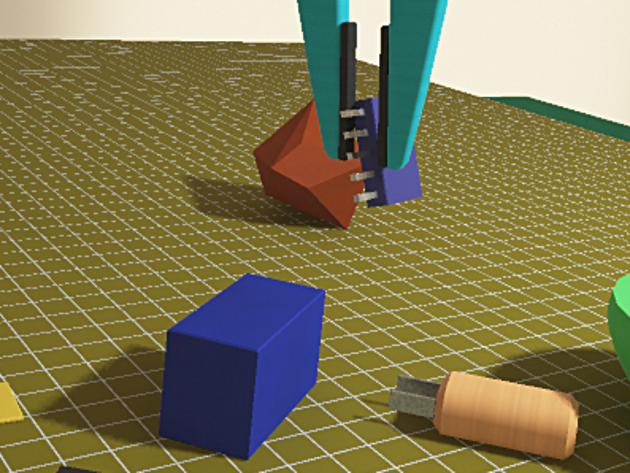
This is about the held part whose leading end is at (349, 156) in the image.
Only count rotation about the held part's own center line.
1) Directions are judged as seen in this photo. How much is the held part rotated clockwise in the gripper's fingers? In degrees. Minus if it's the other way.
-16
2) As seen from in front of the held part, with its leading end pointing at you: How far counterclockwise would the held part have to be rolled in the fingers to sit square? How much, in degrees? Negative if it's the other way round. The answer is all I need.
-16
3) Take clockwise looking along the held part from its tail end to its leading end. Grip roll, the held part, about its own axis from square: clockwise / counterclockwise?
clockwise
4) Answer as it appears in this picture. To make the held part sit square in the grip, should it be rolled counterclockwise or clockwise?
clockwise
